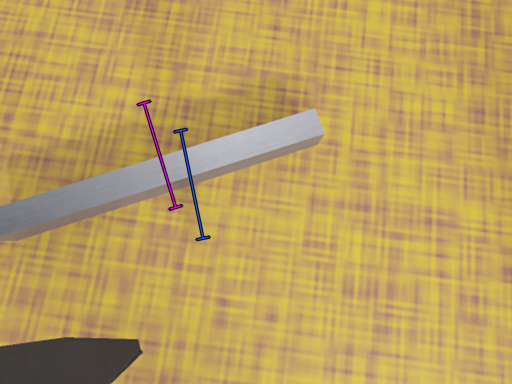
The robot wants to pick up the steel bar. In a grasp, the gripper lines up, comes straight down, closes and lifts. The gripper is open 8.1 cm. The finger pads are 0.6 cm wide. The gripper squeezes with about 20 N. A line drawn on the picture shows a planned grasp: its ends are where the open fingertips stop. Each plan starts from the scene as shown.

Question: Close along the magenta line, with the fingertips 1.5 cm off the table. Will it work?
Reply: Yes.

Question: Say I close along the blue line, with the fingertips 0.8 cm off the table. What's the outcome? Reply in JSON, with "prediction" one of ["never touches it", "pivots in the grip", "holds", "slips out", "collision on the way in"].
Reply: {"prediction": "holds"}
